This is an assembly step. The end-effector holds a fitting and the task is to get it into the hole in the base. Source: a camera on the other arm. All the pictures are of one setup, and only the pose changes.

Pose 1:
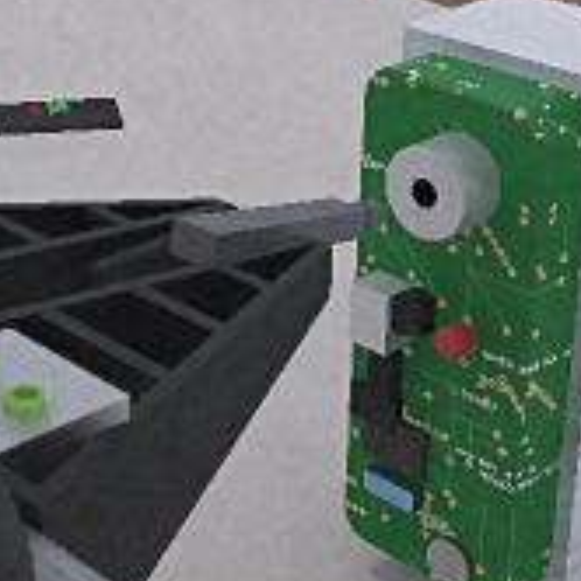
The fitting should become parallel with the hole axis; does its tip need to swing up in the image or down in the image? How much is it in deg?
7° up
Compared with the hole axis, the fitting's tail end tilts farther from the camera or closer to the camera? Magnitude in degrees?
10° closer
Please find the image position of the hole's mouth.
(424, 193)
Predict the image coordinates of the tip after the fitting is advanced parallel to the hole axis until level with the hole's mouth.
(429, 192)

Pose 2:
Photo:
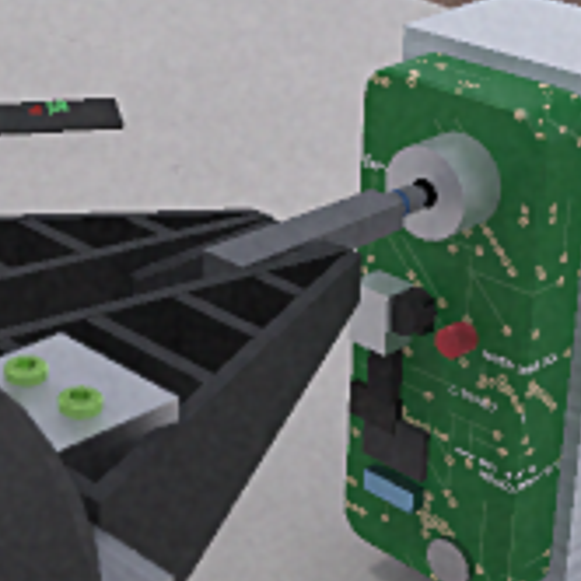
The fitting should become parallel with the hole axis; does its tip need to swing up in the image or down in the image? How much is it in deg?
0°
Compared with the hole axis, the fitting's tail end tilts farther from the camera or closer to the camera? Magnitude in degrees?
0°
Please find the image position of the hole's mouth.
(424, 193)
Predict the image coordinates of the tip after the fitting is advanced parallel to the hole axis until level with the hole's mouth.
(424, 193)

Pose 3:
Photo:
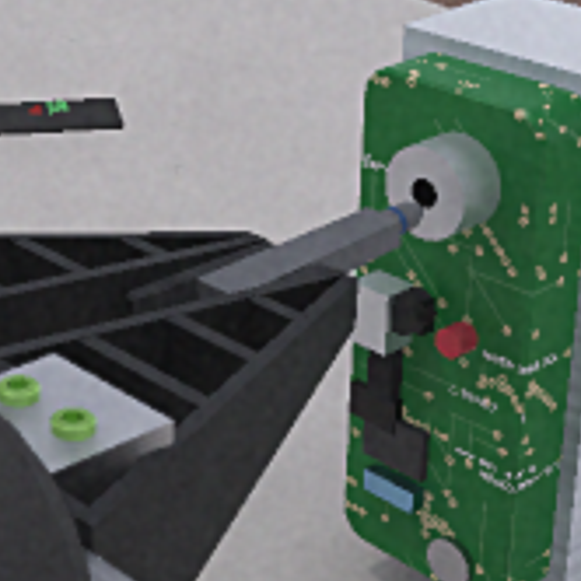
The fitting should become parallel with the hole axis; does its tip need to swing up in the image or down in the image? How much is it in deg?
2° down
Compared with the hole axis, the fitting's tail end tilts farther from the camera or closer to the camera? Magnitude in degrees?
1° farther
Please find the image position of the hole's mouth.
(424, 193)
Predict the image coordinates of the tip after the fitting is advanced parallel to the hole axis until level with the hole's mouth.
(436, 203)

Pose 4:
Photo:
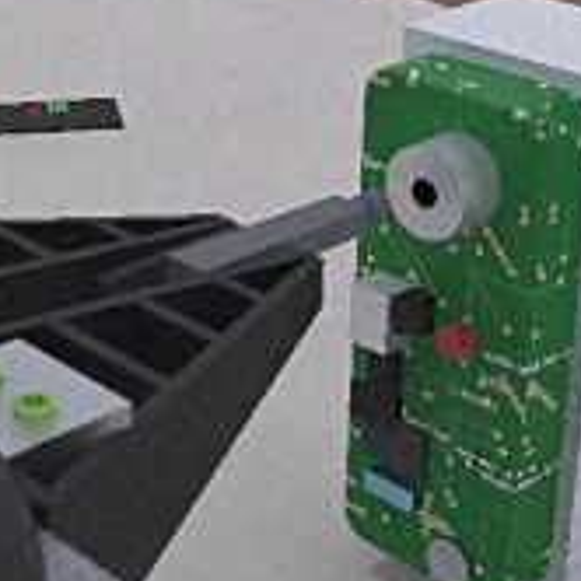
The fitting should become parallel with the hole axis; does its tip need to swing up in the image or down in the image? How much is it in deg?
0°
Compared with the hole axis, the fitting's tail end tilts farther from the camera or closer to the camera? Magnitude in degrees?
0°
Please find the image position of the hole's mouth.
(424, 193)
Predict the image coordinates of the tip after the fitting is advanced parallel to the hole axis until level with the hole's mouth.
(403, 193)

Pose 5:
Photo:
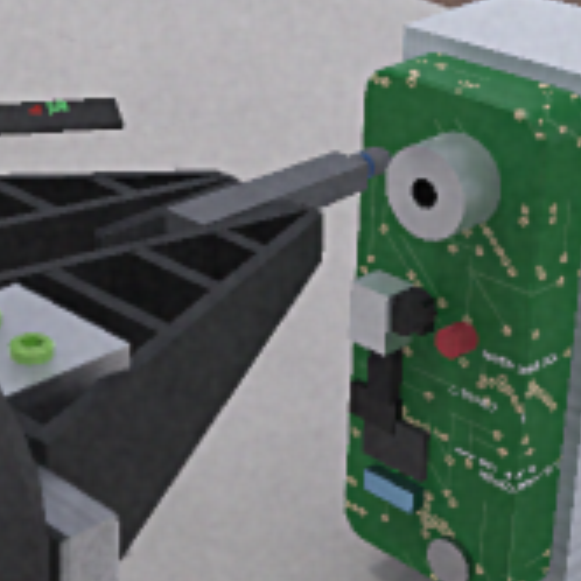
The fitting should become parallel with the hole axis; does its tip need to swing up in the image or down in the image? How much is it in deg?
0°
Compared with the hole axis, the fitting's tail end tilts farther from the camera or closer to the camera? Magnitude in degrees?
0°
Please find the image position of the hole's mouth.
(424, 193)
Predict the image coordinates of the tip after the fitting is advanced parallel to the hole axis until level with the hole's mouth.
(398, 151)

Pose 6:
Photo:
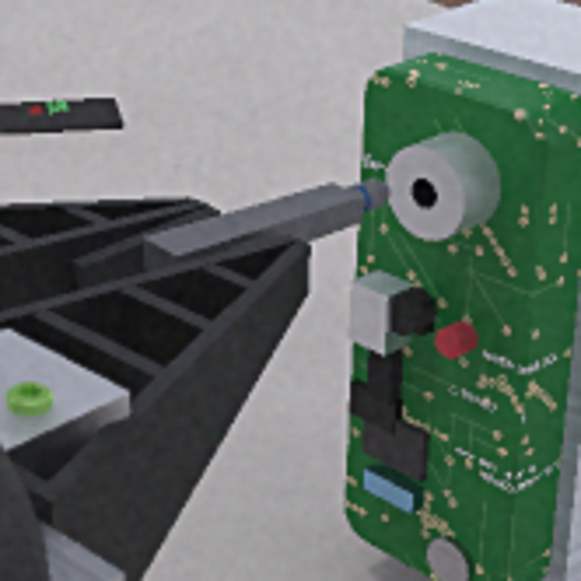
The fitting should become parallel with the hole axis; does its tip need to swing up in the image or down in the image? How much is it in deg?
3° up
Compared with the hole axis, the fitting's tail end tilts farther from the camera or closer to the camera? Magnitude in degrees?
5° farther
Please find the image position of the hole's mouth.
(424, 193)
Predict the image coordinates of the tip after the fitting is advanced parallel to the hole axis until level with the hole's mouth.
(429, 172)

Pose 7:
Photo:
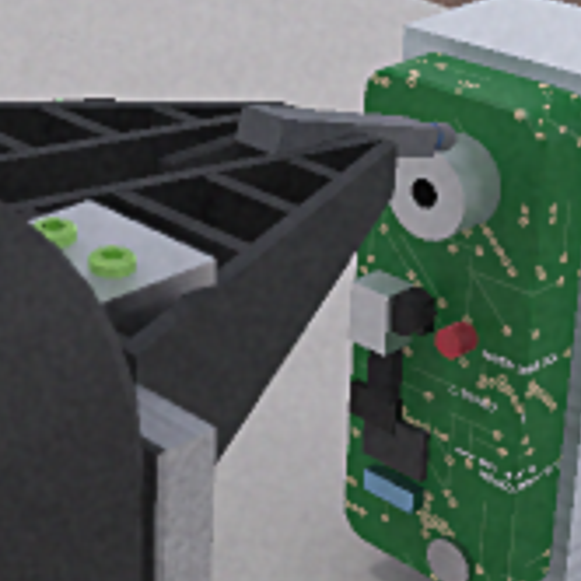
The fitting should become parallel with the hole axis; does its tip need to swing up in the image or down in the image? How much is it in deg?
14° up
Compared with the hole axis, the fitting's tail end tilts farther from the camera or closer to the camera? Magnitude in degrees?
9° closer
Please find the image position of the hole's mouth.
(424, 193)
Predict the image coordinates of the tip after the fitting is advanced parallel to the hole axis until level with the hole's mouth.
(452, 137)

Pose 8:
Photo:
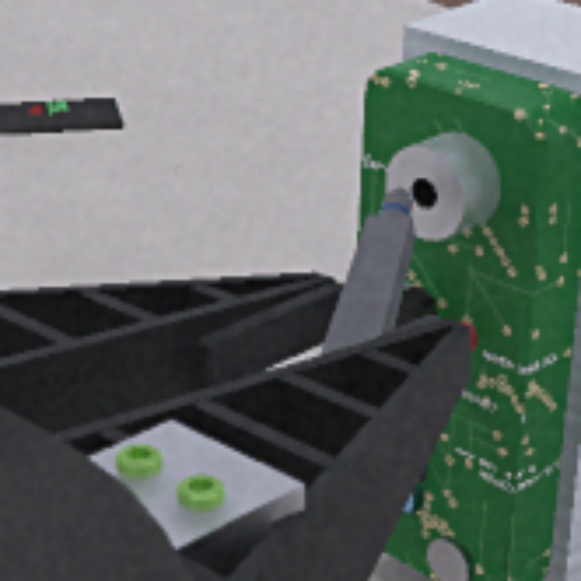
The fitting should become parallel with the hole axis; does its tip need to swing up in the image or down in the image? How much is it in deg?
31° down
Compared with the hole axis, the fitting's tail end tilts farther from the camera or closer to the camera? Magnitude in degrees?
17° closer
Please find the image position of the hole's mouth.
(424, 193)
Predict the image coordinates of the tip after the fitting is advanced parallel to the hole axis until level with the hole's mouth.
(419, 186)
